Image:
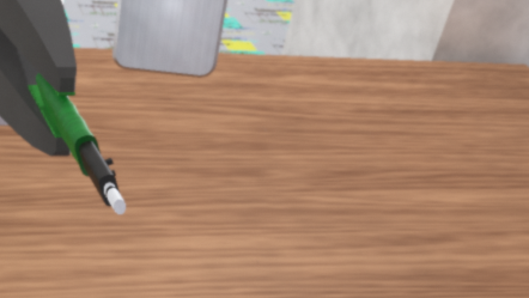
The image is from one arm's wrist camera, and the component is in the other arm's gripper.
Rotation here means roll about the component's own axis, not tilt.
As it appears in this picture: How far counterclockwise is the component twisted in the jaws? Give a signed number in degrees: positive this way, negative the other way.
19.5
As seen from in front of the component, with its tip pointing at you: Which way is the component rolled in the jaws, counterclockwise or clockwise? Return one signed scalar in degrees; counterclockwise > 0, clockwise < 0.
19.5
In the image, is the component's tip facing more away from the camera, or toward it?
Toward
